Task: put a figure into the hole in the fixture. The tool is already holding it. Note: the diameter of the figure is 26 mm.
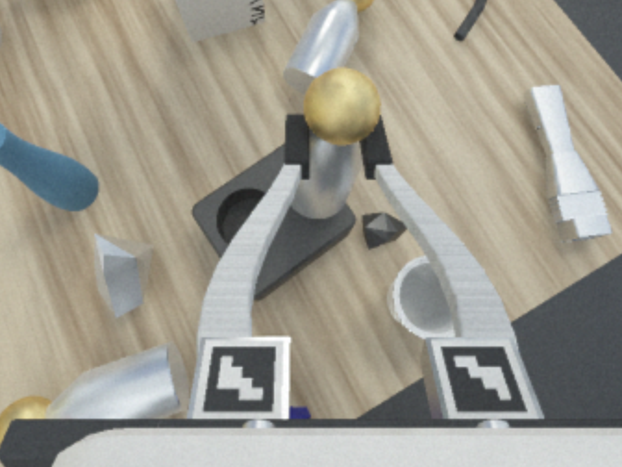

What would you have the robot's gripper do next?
Tilt the figure's back end 6 deg left and 10 deg down in the image, pivoting on its leading end. Move the figure 28.4 mm left and 10.4 mm down in the image. Then slide it straight in.
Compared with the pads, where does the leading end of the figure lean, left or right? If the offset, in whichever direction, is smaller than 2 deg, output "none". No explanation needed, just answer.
Left
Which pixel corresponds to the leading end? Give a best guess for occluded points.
(316, 189)
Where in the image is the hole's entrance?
(247, 218)
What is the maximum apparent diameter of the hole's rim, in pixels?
64
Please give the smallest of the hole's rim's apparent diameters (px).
61
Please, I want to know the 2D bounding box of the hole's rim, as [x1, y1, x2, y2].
[216, 188, 279, 250]
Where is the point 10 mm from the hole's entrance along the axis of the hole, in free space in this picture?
(245, 214)
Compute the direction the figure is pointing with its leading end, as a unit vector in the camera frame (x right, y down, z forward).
[-0.10, 0.50, 0.86]
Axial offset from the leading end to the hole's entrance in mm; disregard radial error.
Unclear from nearly end-on: roughly 0 to 20 mm. A side view would help.
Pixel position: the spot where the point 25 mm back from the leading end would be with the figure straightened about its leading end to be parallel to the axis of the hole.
(318, 172)
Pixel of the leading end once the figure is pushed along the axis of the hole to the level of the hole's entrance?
(315, 194)
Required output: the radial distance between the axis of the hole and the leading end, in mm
30.3
